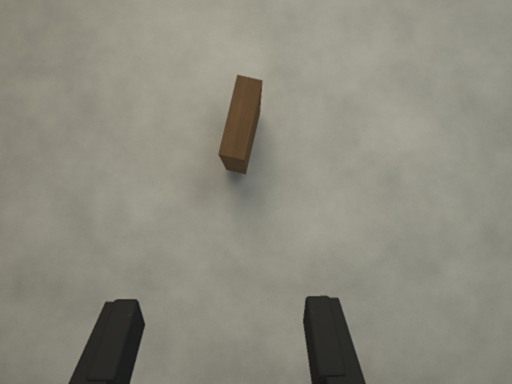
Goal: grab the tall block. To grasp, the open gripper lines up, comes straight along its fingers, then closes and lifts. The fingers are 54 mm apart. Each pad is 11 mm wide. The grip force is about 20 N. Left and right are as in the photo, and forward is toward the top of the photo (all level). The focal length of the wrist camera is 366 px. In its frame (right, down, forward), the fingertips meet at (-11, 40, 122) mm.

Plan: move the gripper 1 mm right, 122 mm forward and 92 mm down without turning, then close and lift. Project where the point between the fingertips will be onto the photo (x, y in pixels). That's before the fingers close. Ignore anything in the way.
(238, 69)

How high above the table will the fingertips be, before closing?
75 mm

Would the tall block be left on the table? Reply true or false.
true

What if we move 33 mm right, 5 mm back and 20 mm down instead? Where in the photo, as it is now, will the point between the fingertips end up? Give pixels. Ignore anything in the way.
(311, 310)

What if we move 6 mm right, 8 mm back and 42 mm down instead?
(244, 306)

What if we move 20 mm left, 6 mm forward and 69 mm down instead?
(196, 266)

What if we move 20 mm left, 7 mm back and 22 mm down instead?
(175, 314)

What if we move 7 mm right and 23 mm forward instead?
(244, 239)

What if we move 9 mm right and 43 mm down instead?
(250, 286)

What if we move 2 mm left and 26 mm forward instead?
(219, 231)
